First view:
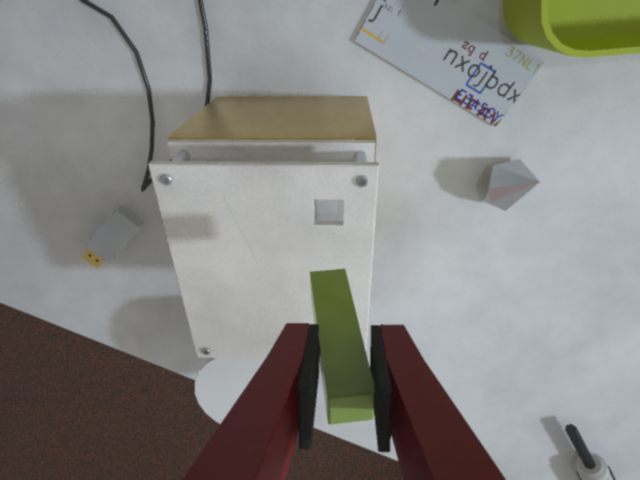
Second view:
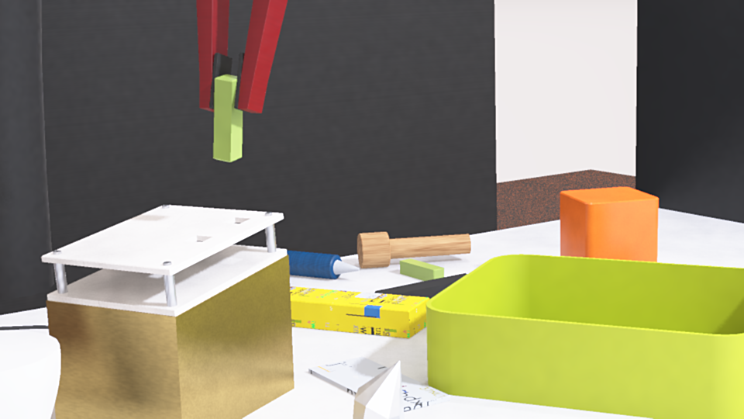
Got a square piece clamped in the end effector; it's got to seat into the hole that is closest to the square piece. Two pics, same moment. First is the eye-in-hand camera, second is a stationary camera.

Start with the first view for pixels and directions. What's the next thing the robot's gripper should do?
Swing the square piece's tail end 9° left, pivoting on its tip. Move the square piece 0.08 cm left and 0.37 cm closer to the camera. Then slide it straight in.
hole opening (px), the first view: (328, 212)
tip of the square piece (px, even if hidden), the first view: (327, 282)
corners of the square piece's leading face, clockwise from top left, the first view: (311, 271), (343, 268), (343, 292), (312, 295)
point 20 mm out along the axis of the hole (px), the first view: (327, 244)
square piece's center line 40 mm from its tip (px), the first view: (349, 398)
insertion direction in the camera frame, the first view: [0.05, -0.56, 0.83]
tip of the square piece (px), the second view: (227, 158)
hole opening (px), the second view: (237, 220)
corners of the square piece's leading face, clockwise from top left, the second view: (214, 158), (225, 154), (240, 158), (230, 162)
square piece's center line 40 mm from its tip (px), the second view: (229, 82)
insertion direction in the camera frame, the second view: [0.07, 0.96, 0.26]
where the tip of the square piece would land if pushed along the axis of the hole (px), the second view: (234, 222)
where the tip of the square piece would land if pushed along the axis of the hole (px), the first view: (330, 221)
